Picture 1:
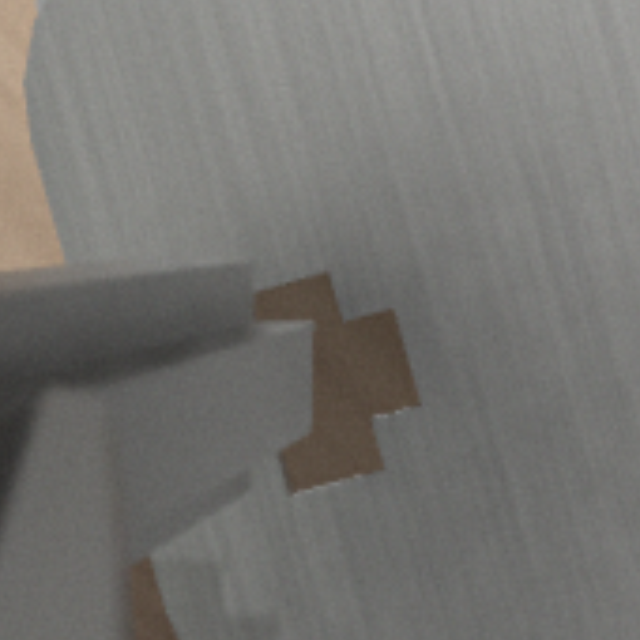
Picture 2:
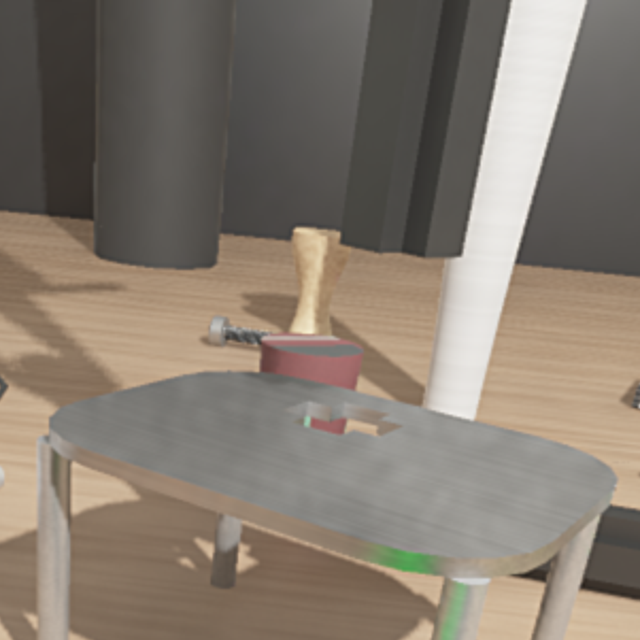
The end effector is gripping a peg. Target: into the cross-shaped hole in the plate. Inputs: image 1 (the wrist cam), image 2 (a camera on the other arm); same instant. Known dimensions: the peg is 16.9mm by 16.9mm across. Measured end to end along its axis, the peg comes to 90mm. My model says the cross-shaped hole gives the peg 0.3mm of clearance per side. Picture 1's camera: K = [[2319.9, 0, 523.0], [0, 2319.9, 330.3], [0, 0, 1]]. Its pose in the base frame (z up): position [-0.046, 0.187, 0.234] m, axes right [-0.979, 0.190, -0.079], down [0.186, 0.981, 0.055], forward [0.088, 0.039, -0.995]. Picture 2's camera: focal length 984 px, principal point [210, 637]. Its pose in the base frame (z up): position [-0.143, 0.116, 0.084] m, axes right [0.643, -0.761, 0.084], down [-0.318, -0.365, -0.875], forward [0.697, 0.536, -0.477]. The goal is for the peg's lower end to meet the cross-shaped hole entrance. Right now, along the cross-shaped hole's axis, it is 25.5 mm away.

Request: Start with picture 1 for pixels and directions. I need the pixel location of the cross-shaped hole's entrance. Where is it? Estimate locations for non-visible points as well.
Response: [308, 384]
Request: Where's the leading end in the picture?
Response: [198, 373]
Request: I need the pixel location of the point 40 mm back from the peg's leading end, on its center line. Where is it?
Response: [41, 426]
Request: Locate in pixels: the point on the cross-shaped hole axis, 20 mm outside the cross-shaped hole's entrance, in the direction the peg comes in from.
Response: [263, 405]
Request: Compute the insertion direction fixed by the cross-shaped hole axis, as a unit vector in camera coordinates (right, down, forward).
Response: [0.08, -0.06, 1.00]
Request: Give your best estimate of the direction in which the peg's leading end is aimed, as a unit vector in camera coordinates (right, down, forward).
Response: [0.08, -0.06, 1.00]
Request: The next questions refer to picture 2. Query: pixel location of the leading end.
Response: [399, 248]
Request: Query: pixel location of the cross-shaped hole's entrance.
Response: [342, 418]
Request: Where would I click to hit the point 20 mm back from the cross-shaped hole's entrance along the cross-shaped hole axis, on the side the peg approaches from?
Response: [362, 285]
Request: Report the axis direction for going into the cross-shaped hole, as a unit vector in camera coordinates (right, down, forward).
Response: [-0.08, 0.87, 0.48]
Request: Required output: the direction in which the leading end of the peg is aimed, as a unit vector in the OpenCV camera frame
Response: [-0.08, 0.87, 0.48]
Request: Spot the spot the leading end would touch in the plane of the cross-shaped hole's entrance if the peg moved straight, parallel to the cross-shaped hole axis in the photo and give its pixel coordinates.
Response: [371, 420]
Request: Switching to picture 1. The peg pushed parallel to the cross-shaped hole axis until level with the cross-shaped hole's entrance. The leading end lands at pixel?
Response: [264, 351]
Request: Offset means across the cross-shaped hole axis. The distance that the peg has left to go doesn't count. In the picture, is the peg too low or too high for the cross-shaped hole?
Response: It's too high in the picture.
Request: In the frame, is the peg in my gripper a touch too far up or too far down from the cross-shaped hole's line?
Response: up
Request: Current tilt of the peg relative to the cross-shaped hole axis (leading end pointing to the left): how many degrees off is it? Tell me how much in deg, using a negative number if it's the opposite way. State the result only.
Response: 0
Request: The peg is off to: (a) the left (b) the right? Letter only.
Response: a
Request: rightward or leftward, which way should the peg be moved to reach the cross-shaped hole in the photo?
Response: rightward
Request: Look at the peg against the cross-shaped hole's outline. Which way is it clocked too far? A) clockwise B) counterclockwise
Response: A
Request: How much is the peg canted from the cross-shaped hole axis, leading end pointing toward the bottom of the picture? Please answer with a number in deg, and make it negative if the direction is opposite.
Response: 0
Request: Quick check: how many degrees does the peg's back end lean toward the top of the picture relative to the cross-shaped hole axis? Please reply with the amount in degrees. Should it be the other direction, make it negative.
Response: 0
